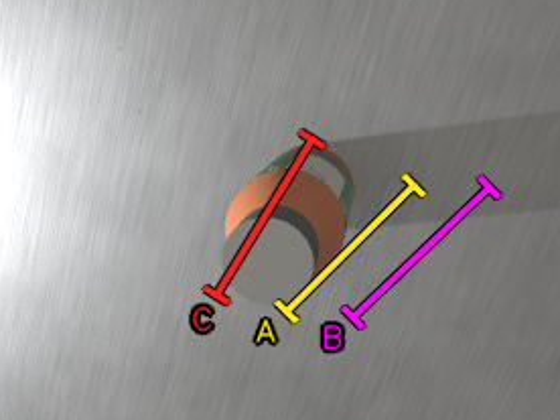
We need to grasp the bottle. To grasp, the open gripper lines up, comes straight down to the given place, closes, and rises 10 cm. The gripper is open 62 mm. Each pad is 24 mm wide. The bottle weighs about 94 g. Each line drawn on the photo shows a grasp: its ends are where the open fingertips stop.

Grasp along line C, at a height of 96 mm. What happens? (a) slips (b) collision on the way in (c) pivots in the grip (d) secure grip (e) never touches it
d
